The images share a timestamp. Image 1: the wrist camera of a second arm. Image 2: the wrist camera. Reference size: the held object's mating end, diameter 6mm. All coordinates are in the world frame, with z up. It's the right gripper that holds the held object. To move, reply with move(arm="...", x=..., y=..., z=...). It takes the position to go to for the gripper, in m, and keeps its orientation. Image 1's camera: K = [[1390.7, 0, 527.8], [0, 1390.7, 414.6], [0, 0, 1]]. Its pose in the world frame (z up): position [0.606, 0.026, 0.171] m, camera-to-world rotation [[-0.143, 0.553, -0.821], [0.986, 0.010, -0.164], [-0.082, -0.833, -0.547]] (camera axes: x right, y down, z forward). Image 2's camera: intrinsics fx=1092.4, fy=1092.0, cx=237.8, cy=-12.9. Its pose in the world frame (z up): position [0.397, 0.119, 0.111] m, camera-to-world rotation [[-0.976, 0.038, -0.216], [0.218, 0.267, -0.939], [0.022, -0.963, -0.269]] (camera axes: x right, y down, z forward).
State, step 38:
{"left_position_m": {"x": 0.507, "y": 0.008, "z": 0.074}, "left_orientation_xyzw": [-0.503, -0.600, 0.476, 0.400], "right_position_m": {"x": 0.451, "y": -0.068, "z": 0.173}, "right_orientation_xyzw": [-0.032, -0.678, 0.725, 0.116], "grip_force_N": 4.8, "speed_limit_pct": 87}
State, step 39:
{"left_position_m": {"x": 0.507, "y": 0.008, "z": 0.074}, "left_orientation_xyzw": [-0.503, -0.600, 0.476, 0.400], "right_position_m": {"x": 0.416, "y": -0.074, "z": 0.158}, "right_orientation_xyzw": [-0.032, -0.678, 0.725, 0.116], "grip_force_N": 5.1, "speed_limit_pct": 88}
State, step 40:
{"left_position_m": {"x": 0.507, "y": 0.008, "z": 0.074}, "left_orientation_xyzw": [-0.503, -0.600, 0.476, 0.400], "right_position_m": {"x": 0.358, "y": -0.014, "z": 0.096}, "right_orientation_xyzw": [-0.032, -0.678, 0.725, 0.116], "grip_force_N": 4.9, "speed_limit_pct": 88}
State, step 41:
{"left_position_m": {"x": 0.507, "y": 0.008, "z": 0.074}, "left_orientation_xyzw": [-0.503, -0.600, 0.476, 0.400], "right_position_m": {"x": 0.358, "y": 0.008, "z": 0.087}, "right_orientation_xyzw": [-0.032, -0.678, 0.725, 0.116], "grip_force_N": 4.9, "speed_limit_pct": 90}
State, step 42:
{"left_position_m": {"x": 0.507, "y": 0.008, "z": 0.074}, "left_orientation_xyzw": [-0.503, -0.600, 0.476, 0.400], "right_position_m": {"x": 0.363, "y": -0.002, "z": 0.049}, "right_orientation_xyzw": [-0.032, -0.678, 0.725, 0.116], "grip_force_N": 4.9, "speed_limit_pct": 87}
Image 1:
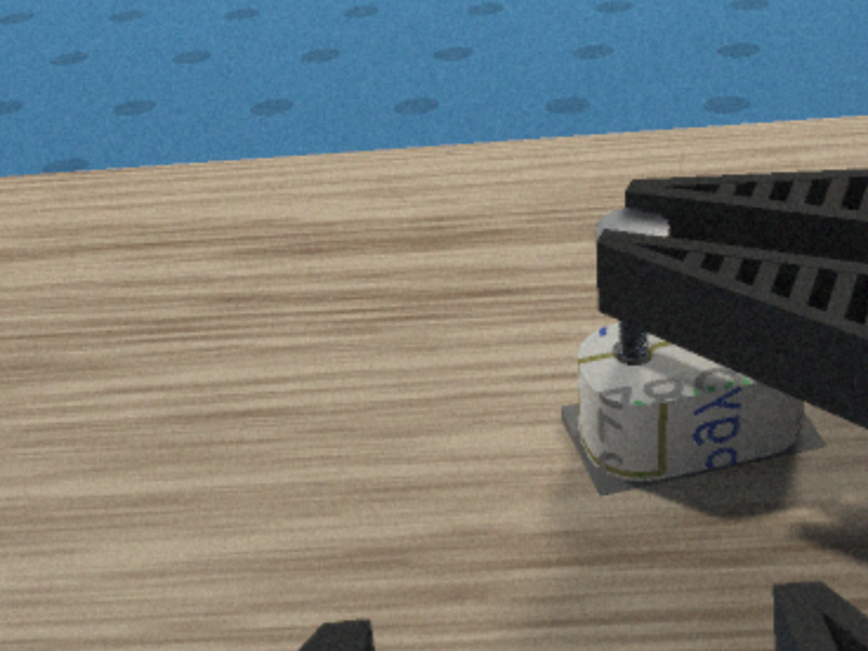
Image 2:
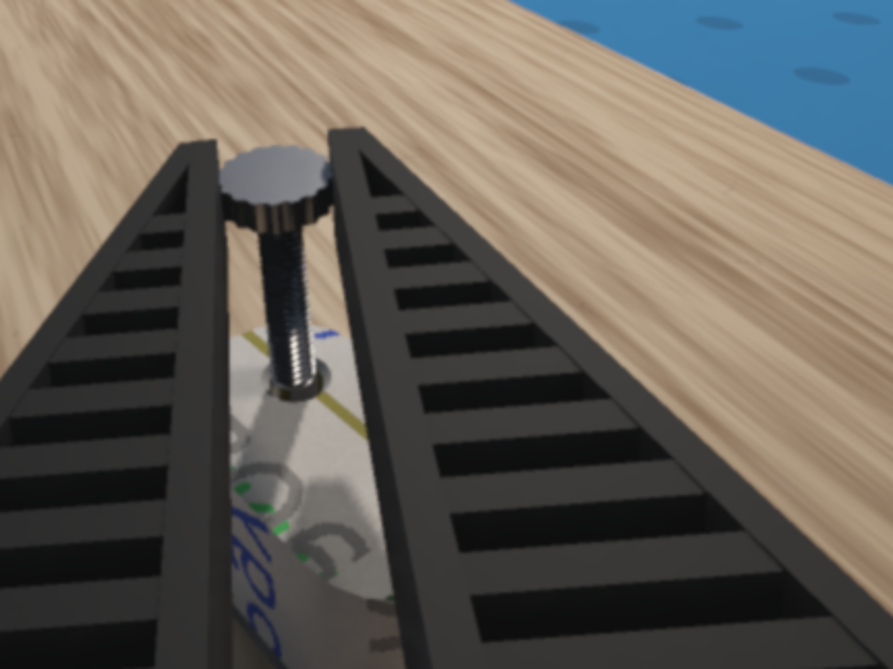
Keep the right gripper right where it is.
move(arm="right", x=0.363, y=-0.002, z=0.049)
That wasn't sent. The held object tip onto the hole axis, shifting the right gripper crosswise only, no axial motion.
move(arm="right", x=0.363, y=-0.002, z=0.049)
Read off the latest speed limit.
87%
